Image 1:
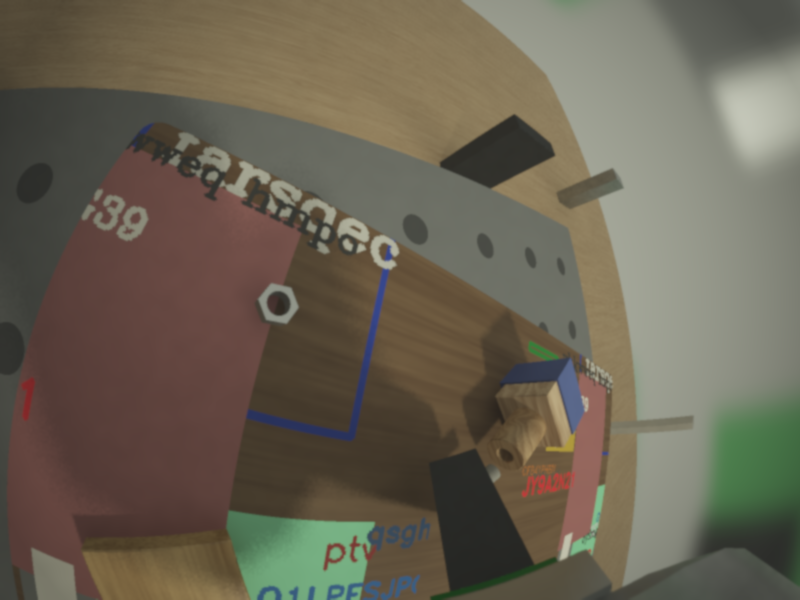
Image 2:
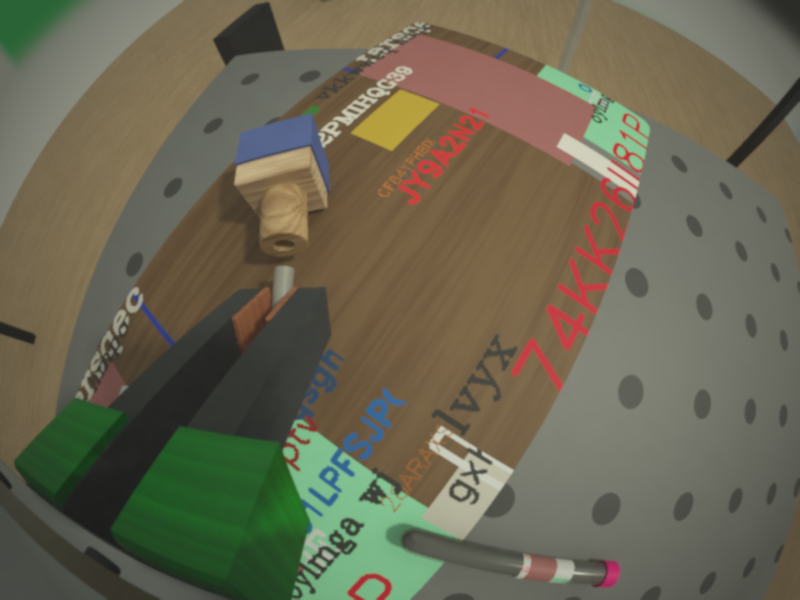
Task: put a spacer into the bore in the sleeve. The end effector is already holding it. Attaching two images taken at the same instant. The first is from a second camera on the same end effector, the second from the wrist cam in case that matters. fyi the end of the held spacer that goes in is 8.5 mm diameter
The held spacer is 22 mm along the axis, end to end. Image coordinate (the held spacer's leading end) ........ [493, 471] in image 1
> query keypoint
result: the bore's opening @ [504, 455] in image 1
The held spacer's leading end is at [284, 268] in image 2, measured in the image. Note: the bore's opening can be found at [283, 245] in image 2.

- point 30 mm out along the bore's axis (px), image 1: [470, 498]
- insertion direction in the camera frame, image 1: [0.68, -0.36, 0.64]
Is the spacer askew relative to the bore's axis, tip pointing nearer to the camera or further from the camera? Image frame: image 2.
nearer
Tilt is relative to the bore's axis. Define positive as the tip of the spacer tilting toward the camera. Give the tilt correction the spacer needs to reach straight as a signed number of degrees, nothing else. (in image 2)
-9
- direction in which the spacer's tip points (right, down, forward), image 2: [0.00, -0.98, 0.21]
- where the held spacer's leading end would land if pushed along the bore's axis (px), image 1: [505, 456]
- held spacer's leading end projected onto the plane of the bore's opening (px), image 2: [284, 245]
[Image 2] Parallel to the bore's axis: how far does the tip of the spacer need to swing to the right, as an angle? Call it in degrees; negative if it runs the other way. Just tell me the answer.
-6
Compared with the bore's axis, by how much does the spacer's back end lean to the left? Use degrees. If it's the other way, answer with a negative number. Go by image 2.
+6
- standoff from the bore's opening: 11.2 mm
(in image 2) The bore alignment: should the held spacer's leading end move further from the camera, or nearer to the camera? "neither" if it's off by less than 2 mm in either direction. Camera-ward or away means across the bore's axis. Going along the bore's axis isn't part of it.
neither
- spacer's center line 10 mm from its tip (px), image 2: [282, 292]
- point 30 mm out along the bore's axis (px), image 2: [285, 311]
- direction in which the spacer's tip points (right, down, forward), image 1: [0.80, -0.24, 0.56]
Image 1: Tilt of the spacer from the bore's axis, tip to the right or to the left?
right
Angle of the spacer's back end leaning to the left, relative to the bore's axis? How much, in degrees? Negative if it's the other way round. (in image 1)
+10
